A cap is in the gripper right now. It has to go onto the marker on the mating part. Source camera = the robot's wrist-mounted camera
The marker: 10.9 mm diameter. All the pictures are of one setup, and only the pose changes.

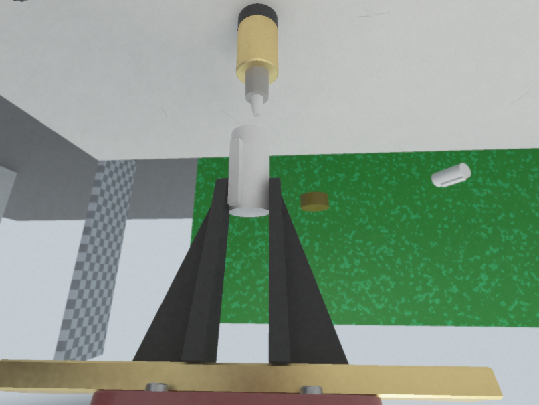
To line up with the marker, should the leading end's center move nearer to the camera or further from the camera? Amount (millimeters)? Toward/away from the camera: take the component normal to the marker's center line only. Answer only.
nearer, 4.5 mm
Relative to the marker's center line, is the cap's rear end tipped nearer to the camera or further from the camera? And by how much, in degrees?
0°
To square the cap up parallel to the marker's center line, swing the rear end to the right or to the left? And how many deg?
left, 1°
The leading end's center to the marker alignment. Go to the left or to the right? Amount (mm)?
right, 2.5 mm
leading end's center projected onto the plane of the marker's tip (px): (250,120)

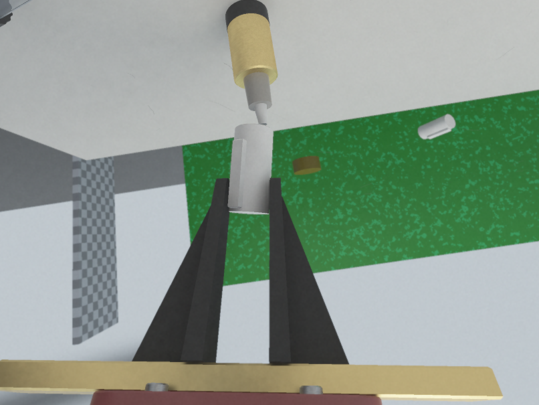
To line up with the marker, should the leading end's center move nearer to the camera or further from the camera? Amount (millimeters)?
nearer, 0.1 mm
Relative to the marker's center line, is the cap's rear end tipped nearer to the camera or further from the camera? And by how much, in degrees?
further, 1°
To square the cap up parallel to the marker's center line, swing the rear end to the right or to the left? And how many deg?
right, 11°
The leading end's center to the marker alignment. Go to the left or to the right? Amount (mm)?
right, 3.9 mm
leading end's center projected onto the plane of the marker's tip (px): (253,126)

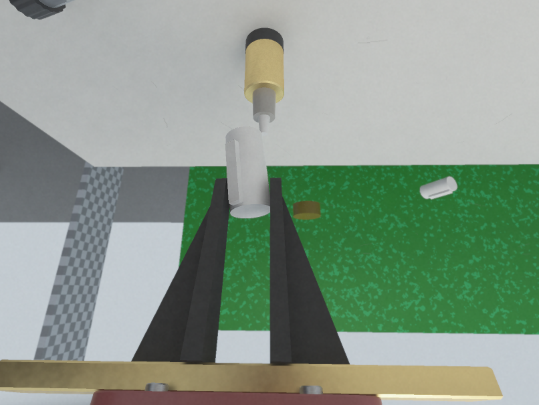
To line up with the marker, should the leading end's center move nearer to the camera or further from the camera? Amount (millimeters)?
further, 2.1 mm
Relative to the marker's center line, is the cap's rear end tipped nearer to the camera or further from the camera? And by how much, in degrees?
nearer, 5°
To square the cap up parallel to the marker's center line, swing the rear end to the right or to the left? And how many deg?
left, 7°
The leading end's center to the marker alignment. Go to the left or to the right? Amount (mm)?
right, 8.5 mm
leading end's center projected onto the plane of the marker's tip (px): (244,131)

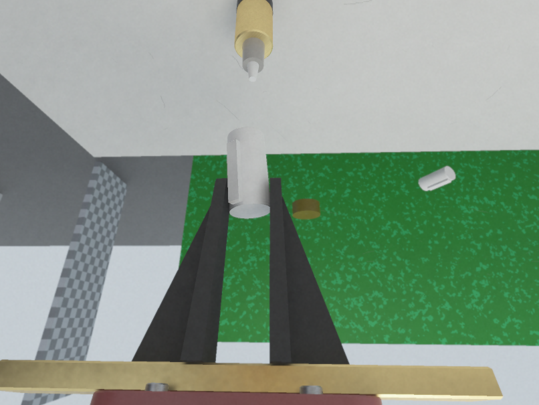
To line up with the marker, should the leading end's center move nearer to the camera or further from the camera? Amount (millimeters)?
nearer, 6.3 mm
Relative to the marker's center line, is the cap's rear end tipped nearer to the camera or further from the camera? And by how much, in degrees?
nearer, 1°
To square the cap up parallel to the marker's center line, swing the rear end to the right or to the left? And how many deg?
left, 5°
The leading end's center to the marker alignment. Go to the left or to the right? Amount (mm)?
right, 2.1 mm
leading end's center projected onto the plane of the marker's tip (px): (247,88)

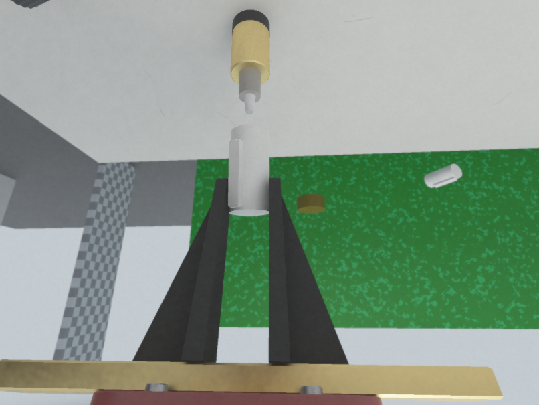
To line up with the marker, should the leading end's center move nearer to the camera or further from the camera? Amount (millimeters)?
further, 3.6 mm
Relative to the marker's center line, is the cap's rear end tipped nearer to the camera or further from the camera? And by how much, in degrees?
further, 6°
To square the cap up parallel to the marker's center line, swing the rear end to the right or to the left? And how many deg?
left, 1°
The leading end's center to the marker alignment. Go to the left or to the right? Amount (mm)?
left, 0.3 mm
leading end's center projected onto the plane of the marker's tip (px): (250,107)

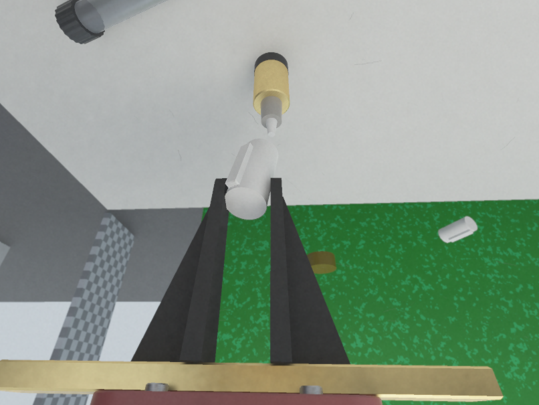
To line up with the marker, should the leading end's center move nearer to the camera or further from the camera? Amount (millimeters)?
nearer, 2.2 mm
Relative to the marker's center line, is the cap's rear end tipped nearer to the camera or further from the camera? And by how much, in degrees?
nearer, 17°
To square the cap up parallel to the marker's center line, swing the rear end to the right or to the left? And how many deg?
right, 9°
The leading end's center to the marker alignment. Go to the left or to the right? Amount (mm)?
right, 4.6 mm
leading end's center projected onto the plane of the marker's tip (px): (261,137)

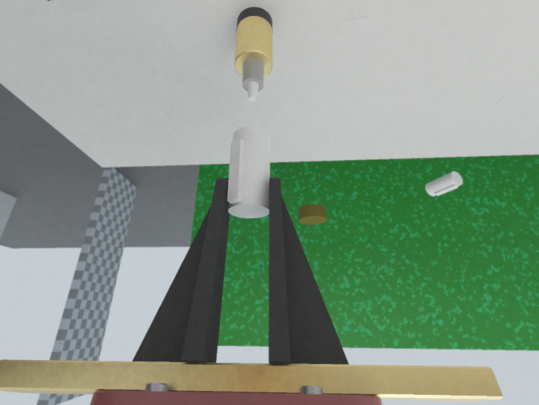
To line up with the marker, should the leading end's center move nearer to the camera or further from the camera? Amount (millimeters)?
0.0 mm
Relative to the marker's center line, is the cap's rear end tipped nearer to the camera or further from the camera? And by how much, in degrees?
0°
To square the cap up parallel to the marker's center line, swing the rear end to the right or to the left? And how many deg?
0°
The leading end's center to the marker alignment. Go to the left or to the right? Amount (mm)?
0.0 mm
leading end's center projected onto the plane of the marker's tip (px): (252,99)

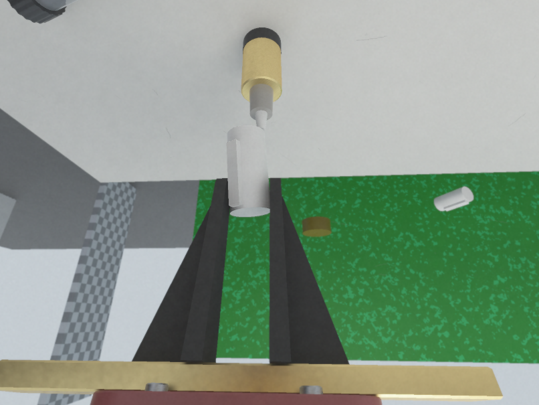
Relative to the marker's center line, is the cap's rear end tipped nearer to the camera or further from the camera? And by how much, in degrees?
further, 6°
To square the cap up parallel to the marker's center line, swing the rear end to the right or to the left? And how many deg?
left, 5°
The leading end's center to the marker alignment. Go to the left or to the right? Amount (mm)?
right, 6.3 mm
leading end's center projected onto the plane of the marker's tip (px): (245,129)
